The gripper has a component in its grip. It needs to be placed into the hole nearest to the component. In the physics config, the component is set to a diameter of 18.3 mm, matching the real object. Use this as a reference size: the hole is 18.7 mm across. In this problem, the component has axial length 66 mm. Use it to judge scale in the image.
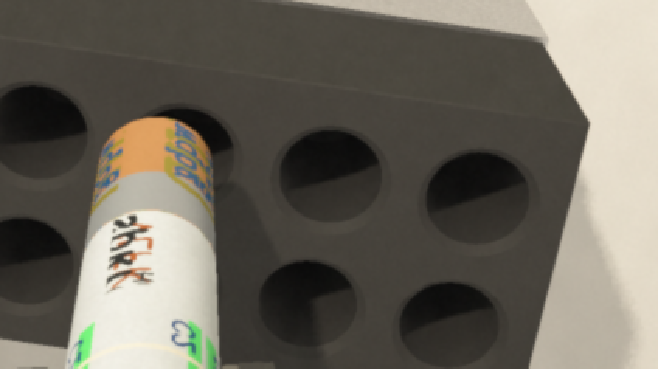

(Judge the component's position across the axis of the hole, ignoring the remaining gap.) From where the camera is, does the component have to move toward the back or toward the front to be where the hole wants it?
back
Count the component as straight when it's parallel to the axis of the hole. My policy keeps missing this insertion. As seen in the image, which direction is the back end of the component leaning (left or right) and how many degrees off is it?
Right, 6 degrees
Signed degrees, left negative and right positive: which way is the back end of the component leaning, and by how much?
+6°
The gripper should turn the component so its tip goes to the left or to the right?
So the tip goes to the right.
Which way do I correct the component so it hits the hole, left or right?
right
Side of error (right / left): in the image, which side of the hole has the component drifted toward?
Left
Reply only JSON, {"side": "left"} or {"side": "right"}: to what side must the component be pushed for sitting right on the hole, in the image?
{"side": "right"}
